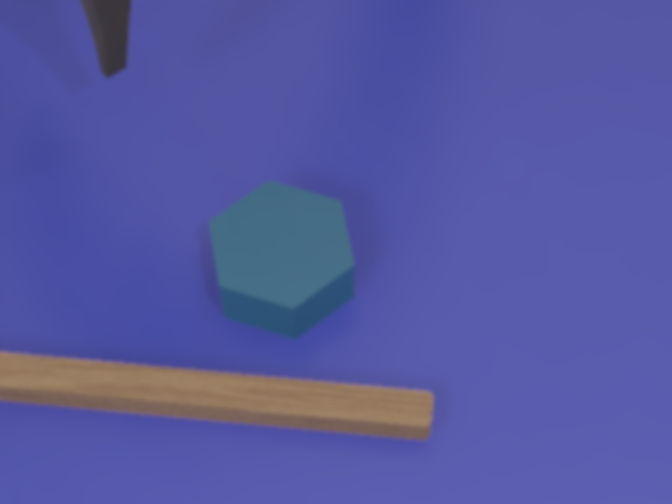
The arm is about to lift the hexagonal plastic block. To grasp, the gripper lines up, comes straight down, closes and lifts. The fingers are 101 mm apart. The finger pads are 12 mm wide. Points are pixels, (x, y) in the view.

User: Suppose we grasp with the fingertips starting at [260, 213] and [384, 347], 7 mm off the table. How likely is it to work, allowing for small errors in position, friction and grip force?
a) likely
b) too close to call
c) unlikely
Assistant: b
